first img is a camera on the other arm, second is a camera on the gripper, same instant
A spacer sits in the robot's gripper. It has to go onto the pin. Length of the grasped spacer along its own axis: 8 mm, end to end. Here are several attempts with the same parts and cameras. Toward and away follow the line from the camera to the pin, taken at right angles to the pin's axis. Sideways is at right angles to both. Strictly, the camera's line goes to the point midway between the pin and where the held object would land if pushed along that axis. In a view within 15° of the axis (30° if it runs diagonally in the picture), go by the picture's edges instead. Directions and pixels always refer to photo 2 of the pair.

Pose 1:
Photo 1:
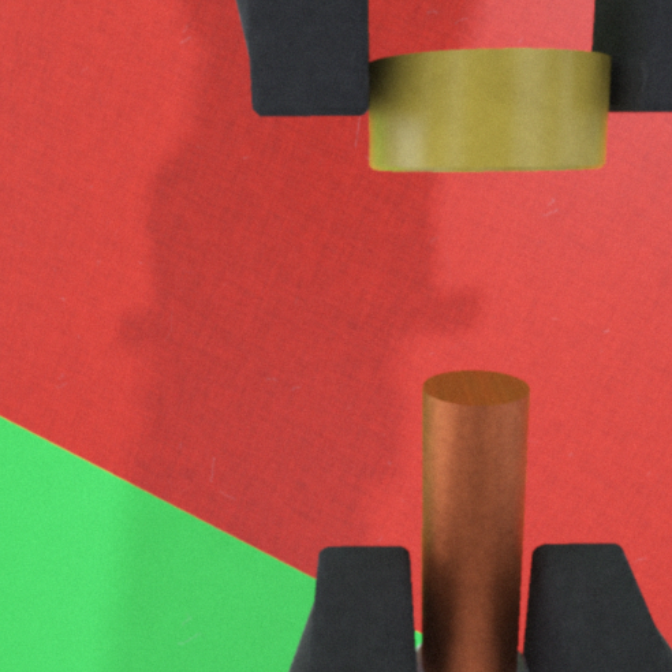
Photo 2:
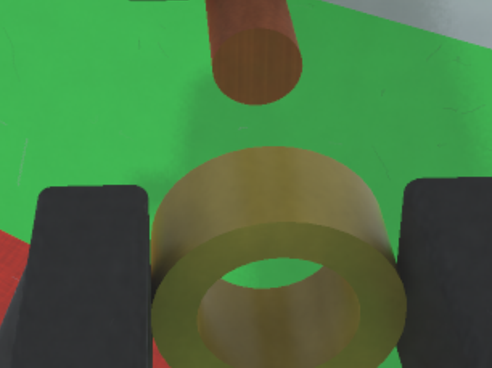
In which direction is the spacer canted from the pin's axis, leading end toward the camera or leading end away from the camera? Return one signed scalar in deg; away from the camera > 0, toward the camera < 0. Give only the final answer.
-2

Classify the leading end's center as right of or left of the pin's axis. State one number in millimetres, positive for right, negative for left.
-2
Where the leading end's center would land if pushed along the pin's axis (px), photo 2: [246, 108]

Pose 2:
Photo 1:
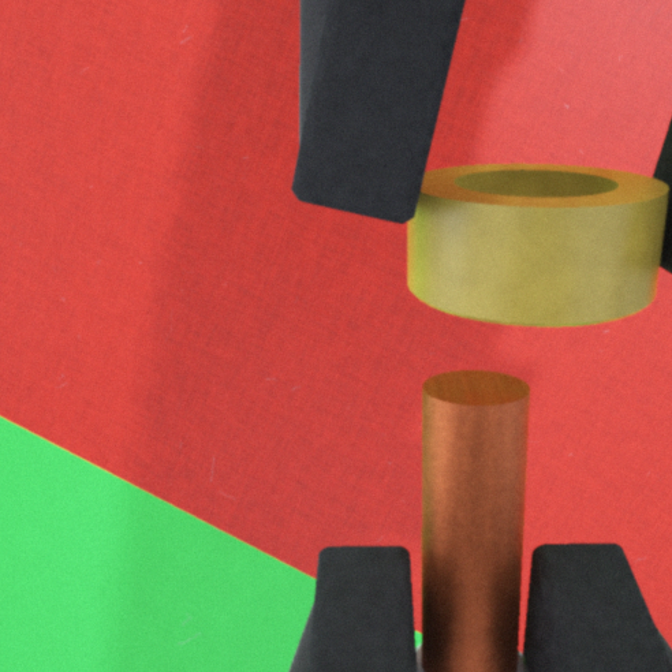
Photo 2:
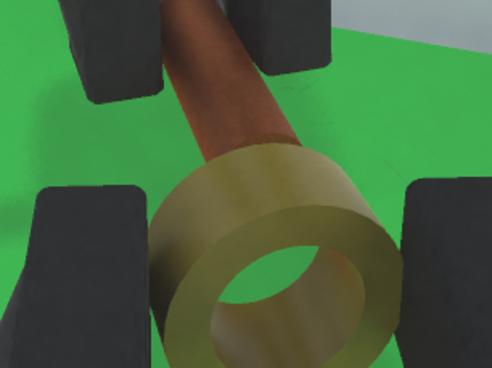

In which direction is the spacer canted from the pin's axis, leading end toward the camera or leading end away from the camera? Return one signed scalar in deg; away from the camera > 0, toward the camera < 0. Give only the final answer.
5

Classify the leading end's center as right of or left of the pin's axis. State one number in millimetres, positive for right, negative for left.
-3
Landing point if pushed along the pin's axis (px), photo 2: [222, 174]

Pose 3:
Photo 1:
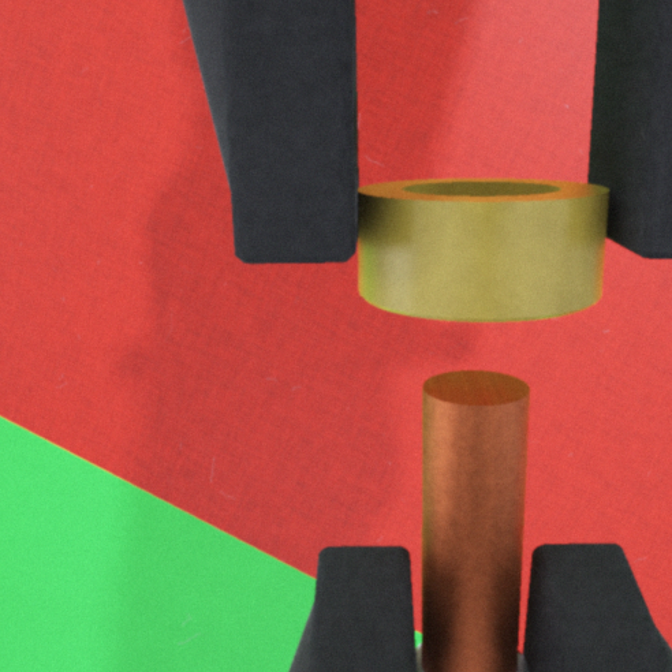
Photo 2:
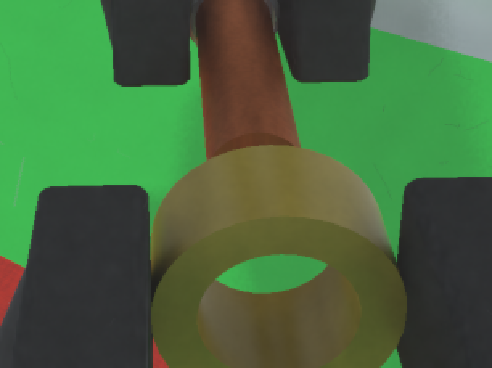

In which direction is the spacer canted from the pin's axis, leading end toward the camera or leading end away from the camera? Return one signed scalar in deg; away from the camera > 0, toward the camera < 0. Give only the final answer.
0

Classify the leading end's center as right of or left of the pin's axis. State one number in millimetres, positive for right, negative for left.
0
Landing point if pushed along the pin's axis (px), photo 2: [256, 173]

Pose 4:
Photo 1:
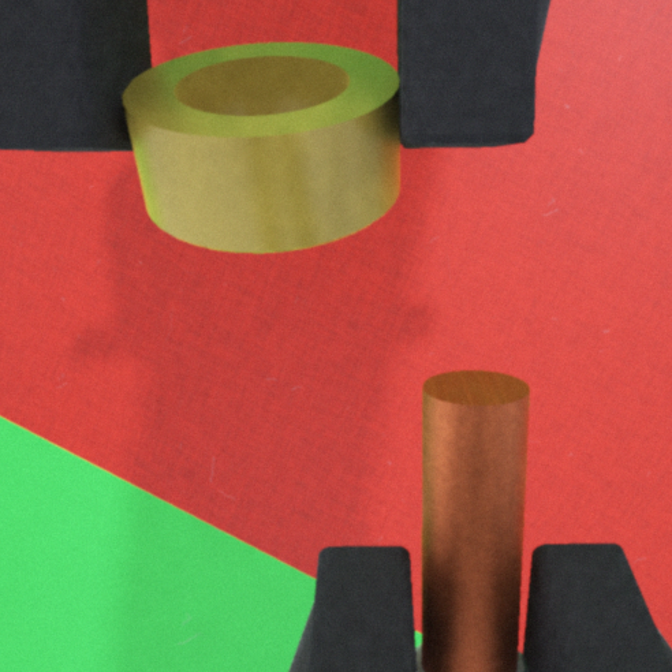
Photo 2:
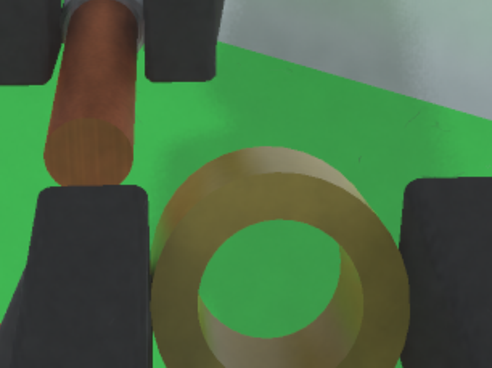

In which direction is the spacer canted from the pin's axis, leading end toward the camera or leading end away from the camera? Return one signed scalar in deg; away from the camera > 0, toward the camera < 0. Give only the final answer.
21

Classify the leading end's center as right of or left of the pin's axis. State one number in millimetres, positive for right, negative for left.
14
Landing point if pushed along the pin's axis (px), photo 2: [247, 147]

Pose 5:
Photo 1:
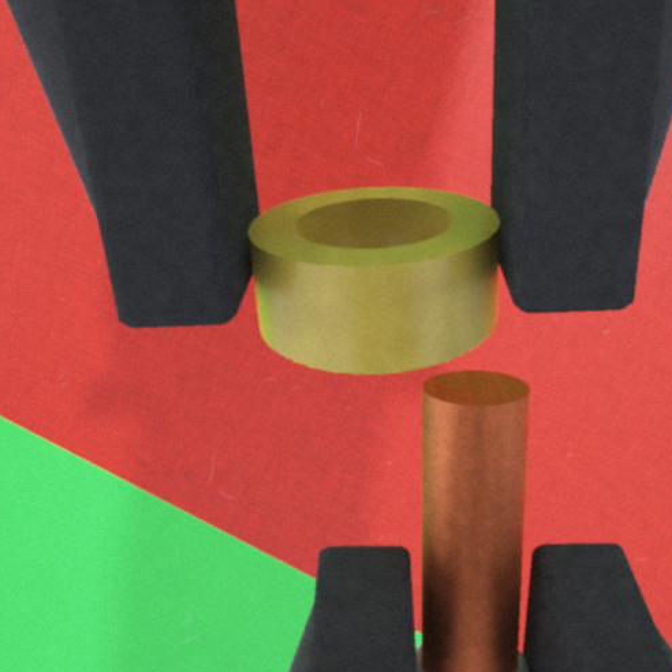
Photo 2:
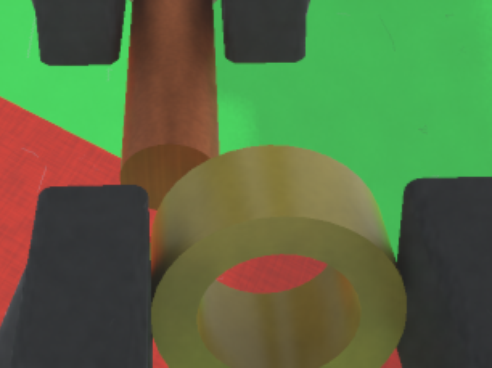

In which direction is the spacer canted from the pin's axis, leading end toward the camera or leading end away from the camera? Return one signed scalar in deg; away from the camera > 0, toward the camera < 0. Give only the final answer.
10

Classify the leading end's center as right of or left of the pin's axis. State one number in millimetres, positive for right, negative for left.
7
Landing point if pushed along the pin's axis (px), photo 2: [261, 180]
